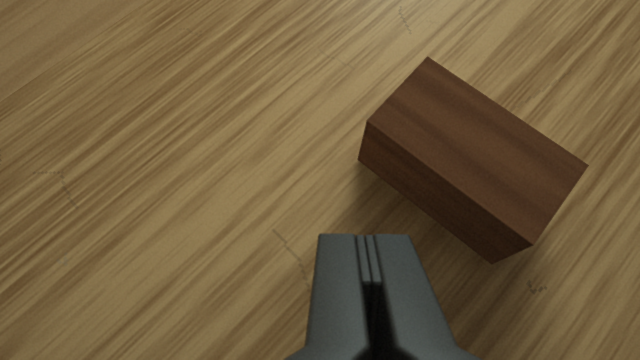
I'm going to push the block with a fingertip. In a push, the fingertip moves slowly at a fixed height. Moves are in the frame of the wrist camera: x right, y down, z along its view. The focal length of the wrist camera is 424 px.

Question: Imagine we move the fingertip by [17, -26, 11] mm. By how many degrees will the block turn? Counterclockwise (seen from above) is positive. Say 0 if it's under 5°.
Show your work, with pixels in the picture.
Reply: The push goes from [360, 278] to [426, 158].
In the picture, it goes mostly up.
The center of mass is at [460, 162].
The push's line passes left of the center of mass.
Pushing up, left of the center of mass, turns it clockwise.
Answer: -27

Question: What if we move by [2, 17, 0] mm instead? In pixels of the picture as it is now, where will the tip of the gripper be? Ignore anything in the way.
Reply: [371, 357]
